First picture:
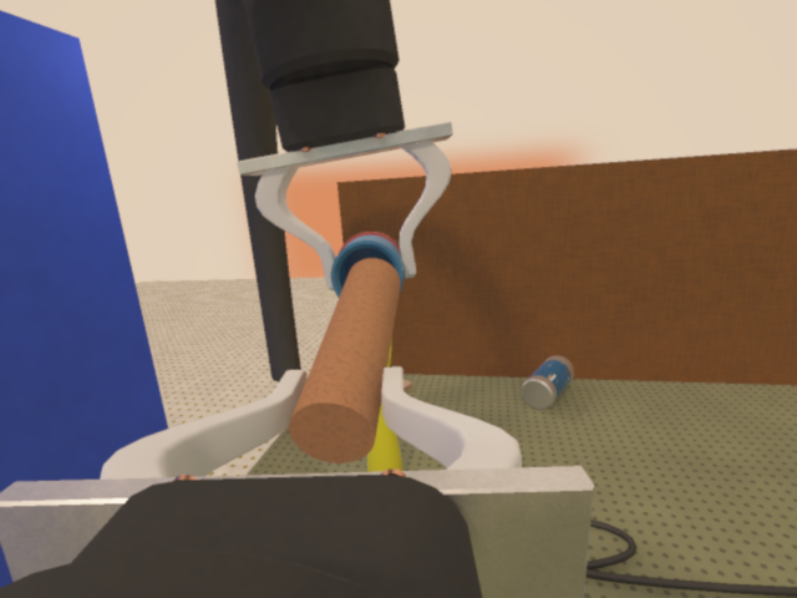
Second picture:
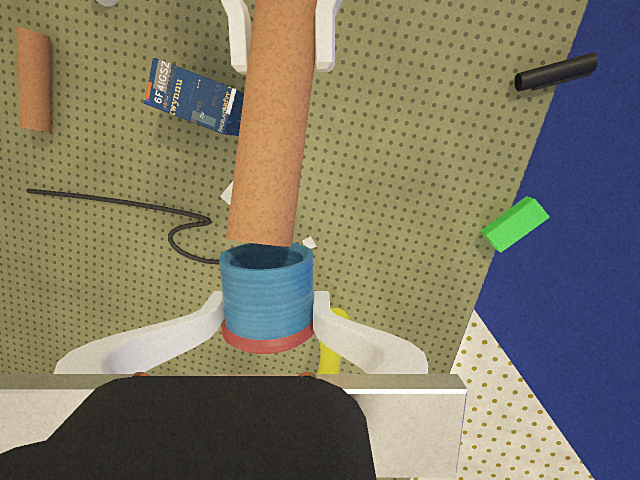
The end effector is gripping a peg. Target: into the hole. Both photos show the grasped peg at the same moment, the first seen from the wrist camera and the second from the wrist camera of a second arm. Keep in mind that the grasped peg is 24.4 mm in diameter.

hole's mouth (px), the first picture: [367, 277]
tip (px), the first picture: [374, 282]
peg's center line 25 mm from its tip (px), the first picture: [365, 311]
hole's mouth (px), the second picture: [266, 254]
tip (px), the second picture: [259, 242]
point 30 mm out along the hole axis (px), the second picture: [262, 172]
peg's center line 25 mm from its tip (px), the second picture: [267, 176]
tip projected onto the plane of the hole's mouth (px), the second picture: [259, 252]
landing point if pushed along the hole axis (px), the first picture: [374, 280]
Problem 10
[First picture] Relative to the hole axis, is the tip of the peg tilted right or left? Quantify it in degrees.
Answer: 5° right
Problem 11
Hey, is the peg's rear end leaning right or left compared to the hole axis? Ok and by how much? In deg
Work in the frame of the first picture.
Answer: 5° left
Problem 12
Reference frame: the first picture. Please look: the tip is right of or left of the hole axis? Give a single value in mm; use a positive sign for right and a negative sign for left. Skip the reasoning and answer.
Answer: 3.3
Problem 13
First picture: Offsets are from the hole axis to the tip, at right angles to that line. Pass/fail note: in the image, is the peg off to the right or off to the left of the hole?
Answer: Off to the right
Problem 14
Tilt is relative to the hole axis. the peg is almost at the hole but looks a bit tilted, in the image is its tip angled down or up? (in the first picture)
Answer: its tip is angled up.
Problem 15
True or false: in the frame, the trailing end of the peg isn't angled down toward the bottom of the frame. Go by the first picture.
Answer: False
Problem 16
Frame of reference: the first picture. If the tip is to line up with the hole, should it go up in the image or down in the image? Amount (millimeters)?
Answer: 1.7 mm up
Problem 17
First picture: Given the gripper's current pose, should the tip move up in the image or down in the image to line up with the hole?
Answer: up
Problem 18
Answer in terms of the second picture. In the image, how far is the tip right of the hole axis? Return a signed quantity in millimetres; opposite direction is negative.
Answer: -2.5
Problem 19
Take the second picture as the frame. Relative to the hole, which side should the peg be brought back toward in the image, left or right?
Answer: Right
